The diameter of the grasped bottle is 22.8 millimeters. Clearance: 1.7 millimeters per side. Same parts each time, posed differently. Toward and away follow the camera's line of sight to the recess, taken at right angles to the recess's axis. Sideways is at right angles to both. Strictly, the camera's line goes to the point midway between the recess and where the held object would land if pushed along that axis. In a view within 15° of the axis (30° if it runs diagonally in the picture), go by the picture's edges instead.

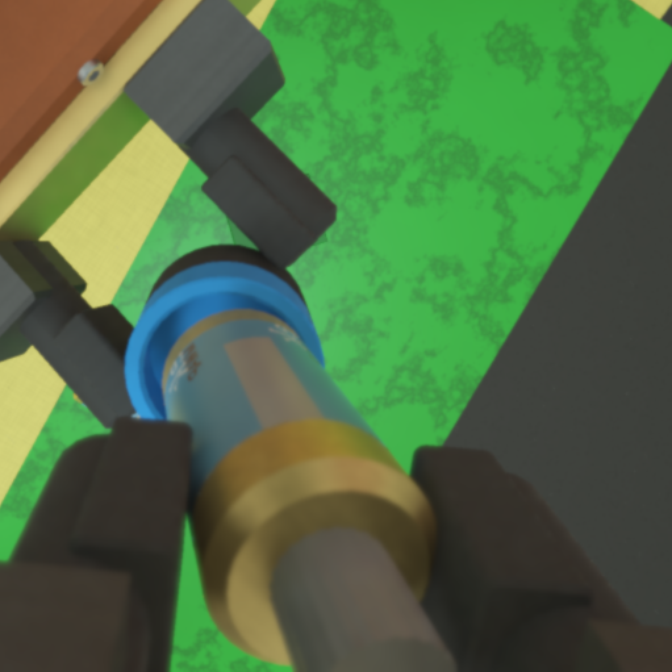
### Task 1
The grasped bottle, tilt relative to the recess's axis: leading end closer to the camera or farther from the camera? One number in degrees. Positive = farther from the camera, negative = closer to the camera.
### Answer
-0.6

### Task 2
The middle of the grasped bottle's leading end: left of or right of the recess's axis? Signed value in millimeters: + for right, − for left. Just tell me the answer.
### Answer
2
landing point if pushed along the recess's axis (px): (234, 367)

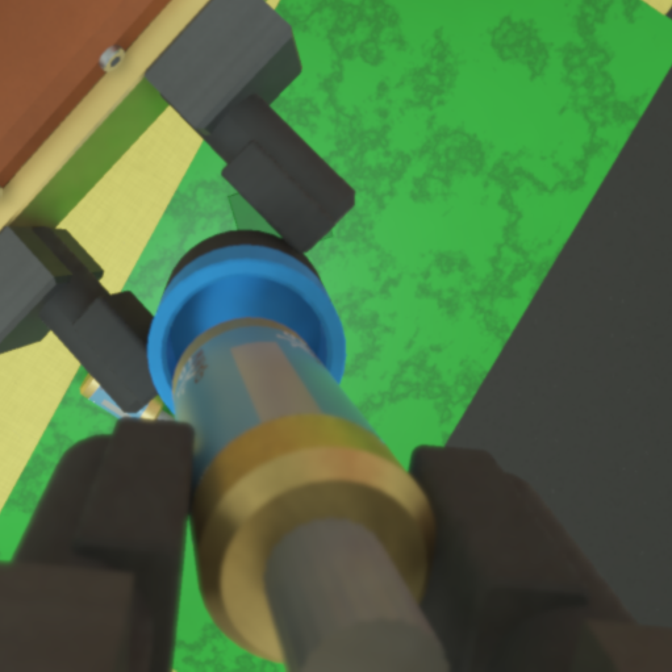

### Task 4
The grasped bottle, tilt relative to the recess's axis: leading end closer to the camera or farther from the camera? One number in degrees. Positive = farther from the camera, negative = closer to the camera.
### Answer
2.0

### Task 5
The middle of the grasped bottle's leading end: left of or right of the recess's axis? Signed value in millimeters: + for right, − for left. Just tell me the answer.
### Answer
0
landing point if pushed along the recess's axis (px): (244, 372)

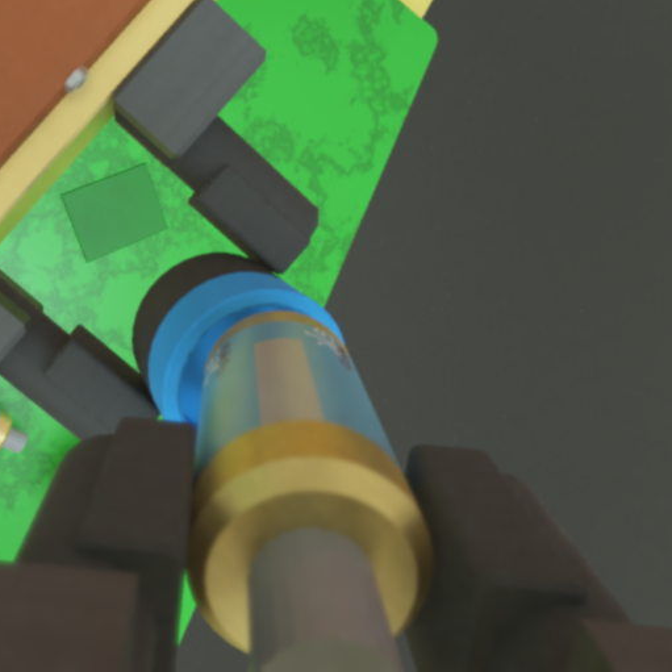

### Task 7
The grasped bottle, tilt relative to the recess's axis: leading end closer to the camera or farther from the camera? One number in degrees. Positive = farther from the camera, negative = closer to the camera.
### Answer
14.5

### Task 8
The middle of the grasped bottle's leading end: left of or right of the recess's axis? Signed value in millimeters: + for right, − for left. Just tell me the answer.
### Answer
3
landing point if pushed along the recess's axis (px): (268, 367)

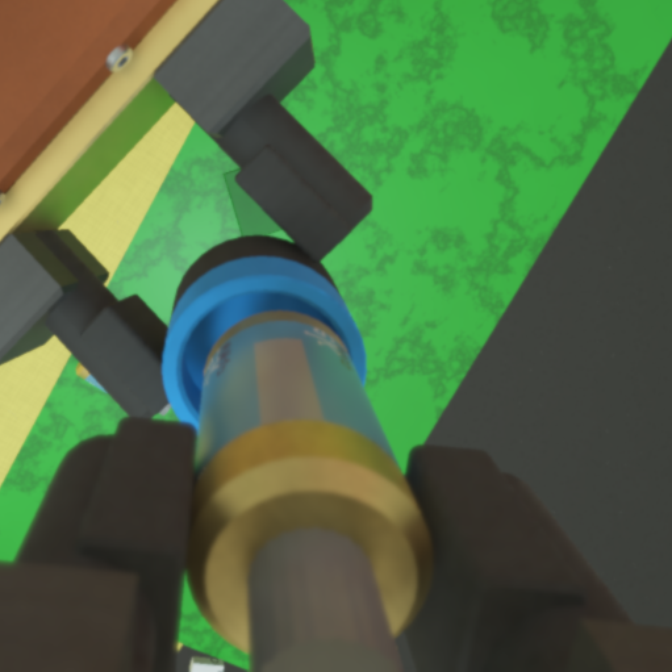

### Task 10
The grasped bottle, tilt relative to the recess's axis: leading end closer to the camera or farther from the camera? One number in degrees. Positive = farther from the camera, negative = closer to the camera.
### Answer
3.2

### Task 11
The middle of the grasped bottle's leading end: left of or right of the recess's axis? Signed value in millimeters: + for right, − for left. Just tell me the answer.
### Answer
2
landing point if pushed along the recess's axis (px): (277, 373)

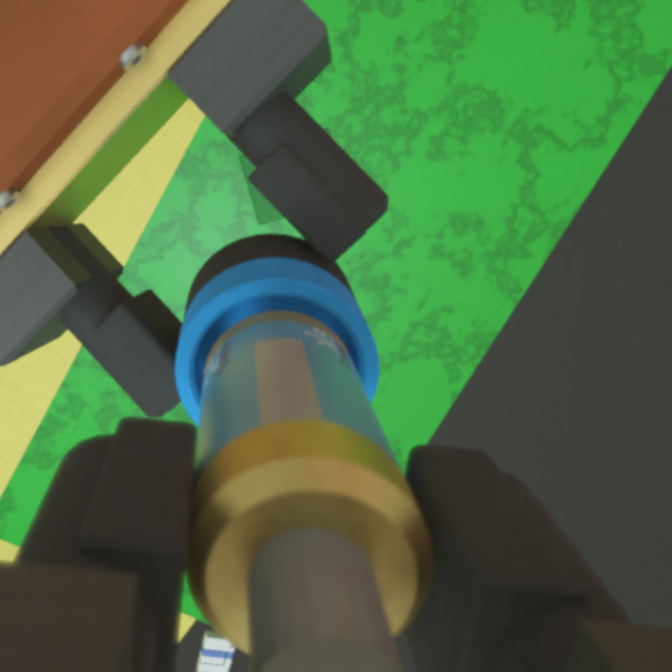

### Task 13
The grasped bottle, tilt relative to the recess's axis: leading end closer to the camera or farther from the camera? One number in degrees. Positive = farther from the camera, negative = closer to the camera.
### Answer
5.1

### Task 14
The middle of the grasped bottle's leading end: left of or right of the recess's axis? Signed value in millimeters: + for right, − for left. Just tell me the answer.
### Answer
0
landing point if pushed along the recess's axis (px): (277, 372)

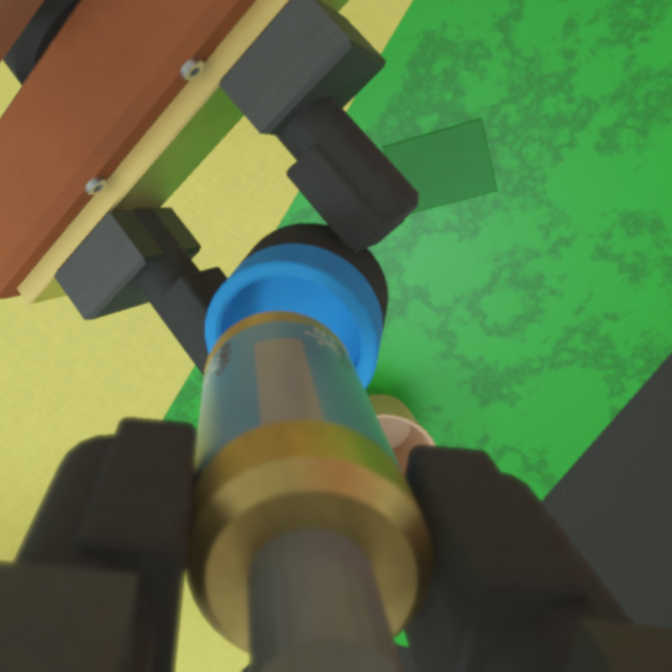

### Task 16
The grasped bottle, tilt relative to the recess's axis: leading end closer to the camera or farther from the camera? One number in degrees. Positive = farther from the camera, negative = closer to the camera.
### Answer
12.3

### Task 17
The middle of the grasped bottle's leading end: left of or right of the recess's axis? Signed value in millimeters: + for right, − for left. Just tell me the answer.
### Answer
1
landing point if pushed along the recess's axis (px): (299, 327)

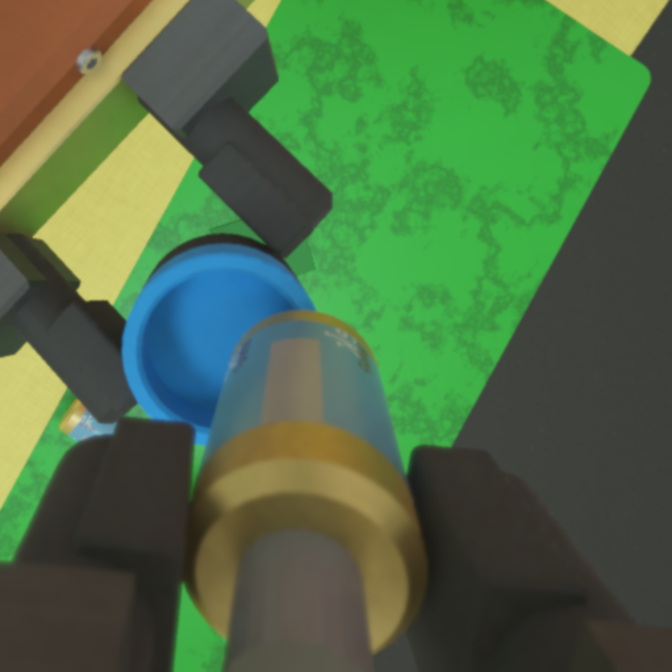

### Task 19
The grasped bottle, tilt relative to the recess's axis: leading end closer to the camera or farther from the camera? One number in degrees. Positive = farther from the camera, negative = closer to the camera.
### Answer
-3.0

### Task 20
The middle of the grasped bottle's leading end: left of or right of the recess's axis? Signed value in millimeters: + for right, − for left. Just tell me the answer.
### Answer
11
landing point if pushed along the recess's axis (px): (301, 371)

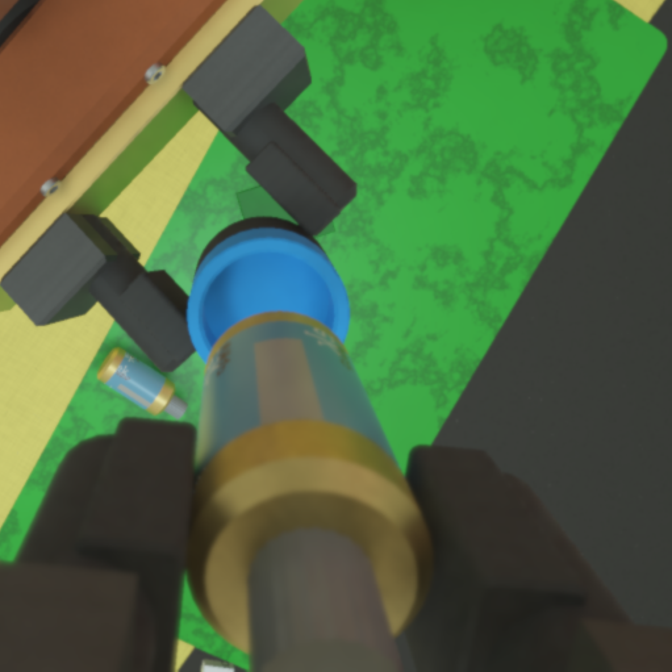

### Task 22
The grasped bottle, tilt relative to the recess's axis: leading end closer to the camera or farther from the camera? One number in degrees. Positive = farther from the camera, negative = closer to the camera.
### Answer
0.0

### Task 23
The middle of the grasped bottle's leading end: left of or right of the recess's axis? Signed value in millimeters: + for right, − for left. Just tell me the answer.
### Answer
0
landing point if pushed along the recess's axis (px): (268, 317)
